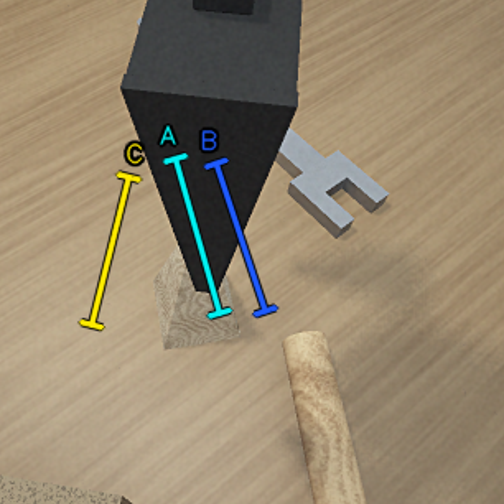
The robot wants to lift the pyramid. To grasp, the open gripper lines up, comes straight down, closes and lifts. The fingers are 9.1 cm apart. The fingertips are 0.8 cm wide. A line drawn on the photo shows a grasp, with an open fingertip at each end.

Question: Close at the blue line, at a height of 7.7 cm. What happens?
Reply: The fingers miss it, and close on air.
